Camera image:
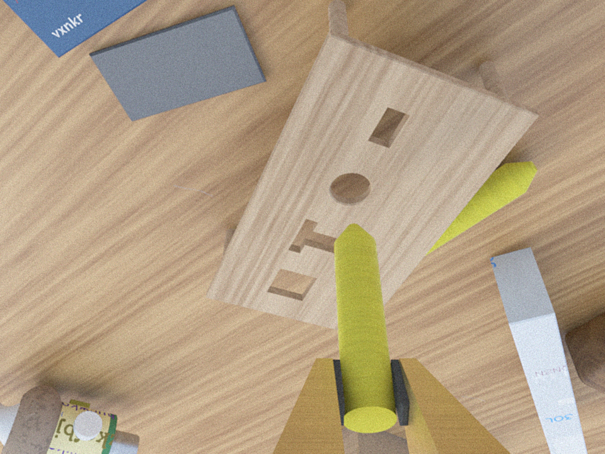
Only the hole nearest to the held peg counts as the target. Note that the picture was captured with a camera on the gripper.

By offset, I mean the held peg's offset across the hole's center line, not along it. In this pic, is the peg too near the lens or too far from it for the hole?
Too far
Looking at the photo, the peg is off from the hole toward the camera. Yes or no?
No
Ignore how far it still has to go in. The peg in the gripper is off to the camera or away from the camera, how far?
Away from the camera, 4.8 mm.
